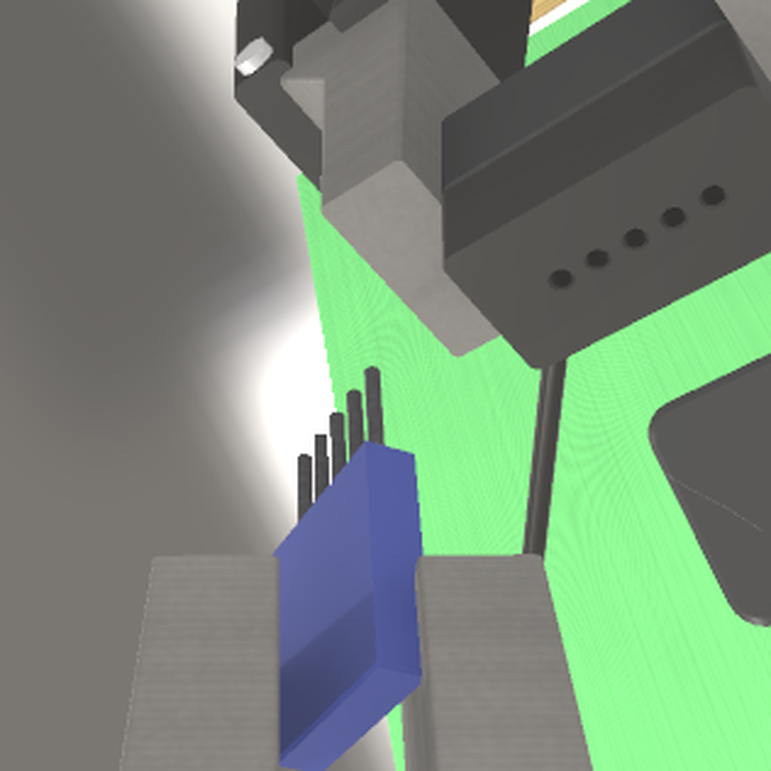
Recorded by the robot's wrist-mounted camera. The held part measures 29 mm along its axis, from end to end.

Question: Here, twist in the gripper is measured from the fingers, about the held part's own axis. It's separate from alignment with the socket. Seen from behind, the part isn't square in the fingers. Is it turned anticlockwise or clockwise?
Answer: clockwise

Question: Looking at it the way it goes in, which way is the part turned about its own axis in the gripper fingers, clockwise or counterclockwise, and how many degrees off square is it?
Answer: 24° clockwise

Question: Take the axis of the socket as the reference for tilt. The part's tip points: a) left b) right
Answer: a

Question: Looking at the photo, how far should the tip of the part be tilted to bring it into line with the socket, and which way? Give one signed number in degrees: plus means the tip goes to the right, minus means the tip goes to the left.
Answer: 4°

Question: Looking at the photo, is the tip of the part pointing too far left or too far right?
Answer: It's pointing too far left.

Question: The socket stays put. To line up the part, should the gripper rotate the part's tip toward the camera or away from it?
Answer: Rotate the tip 11° away from the camera.

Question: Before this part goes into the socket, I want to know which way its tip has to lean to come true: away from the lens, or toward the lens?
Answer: Away from the lens

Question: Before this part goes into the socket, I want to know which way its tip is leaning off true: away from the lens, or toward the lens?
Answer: Toward the lens

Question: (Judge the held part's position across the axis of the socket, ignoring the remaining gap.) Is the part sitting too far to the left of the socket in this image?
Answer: Yes

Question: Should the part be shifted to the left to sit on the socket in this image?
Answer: No

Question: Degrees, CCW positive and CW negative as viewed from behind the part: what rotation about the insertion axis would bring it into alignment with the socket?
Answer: -26°

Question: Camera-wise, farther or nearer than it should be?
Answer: Farther

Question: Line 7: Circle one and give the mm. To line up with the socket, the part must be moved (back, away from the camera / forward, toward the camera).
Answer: Forward, toward the camera, 17.3 mm
